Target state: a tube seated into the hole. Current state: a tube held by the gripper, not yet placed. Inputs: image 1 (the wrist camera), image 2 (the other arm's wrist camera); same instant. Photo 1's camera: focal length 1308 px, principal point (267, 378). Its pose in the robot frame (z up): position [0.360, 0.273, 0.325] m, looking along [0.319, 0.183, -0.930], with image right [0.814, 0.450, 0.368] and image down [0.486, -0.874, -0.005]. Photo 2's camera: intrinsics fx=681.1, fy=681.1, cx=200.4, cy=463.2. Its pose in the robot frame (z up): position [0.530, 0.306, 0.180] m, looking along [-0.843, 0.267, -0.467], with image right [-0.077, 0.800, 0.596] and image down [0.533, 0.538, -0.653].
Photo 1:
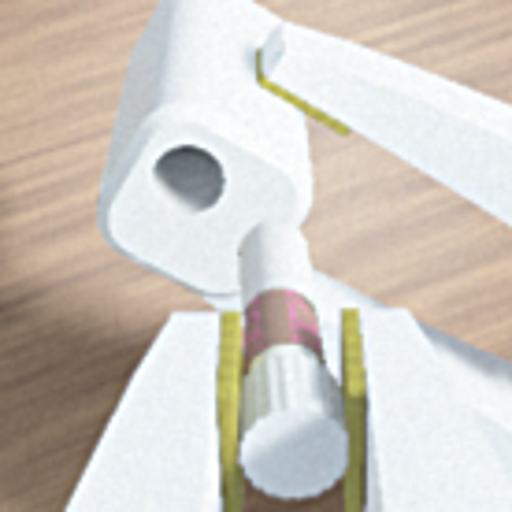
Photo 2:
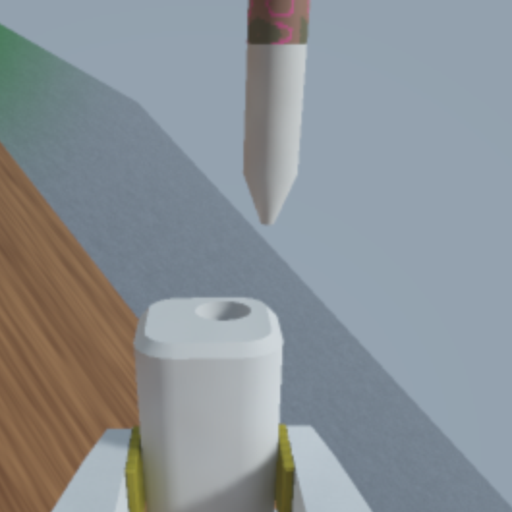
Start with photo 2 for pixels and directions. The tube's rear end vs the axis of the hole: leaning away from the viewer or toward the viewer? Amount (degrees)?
1 deg toward
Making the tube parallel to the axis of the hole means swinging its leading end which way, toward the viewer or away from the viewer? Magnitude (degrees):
1 deg toward
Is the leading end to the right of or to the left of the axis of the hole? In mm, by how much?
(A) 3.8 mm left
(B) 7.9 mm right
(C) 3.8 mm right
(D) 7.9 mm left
B
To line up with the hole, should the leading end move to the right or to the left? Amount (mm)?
7.9 mm left
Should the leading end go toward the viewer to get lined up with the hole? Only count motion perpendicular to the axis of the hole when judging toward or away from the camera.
no
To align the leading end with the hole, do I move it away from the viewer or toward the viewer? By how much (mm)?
9.0 mm away
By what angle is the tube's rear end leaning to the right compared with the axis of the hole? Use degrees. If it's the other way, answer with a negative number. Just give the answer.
+1
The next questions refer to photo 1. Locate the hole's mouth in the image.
(187, 180)
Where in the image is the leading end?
(269, 225)
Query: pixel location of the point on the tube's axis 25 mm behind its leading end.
(279, 314)
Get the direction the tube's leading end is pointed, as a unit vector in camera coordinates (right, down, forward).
[-0.05, -0.53, 0.85]
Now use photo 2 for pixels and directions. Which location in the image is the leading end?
(267, 223)
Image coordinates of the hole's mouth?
(223, 310)
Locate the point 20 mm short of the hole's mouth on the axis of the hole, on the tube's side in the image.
(223, 205)
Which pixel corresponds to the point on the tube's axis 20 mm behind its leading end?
(274, 92)
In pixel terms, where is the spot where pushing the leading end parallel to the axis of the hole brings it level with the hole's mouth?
(263, 327)
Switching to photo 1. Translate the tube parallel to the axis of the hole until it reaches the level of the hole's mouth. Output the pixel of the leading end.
(267, 171)
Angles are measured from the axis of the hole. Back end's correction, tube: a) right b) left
b
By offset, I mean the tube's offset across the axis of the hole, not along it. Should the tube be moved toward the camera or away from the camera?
away from the camera
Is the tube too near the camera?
Yes
